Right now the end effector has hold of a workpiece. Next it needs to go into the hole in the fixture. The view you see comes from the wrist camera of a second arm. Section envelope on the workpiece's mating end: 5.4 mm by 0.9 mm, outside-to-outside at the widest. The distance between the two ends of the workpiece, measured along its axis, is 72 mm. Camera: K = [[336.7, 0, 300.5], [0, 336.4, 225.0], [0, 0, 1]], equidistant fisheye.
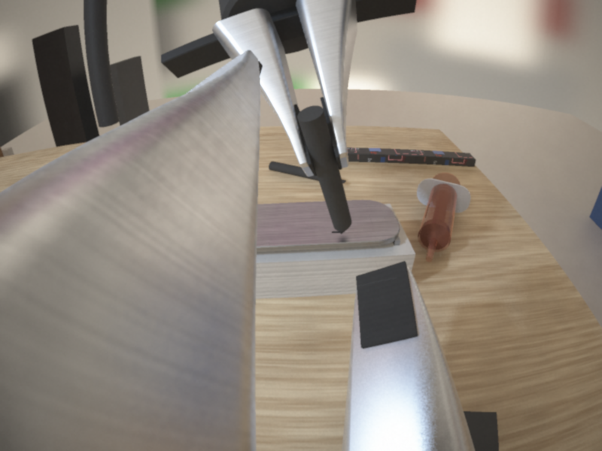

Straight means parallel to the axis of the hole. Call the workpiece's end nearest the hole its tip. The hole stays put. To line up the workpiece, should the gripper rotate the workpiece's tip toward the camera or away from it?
Rotate the tip 21° toward the camera.

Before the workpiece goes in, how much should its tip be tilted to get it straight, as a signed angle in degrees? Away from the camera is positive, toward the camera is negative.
-21°

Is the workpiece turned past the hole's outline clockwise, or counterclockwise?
counterclockwise

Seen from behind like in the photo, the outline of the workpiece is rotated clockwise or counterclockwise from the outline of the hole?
counterclockwise

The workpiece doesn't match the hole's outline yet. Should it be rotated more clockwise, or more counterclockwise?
It should be rotated more clockwise.

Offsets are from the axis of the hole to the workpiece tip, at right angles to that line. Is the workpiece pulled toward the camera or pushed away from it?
pulled

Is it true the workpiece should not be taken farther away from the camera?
No

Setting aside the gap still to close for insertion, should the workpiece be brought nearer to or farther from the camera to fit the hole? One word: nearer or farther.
farther

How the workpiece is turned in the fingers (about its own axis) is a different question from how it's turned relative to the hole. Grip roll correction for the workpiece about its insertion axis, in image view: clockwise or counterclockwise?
clockwise

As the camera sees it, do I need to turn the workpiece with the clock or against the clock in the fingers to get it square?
with

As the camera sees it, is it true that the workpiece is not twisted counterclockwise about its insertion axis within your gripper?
No

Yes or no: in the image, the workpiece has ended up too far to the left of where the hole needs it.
No

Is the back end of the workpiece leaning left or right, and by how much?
Left, 11°

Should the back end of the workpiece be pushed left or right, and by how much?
Right, 11°

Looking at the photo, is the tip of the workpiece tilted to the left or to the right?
To the right.
